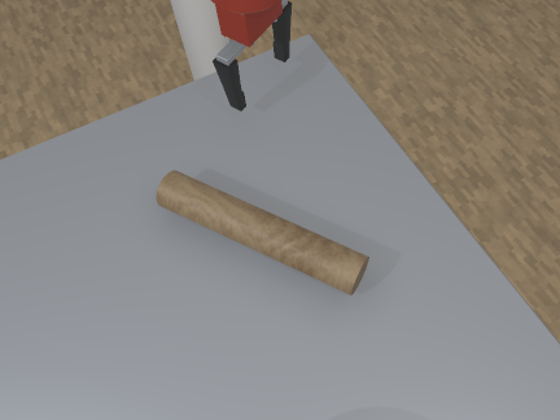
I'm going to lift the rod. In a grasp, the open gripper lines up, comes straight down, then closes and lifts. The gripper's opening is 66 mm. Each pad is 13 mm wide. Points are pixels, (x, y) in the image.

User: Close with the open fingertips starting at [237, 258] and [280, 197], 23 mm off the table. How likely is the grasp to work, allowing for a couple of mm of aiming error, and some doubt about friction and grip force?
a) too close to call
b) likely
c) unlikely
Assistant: a
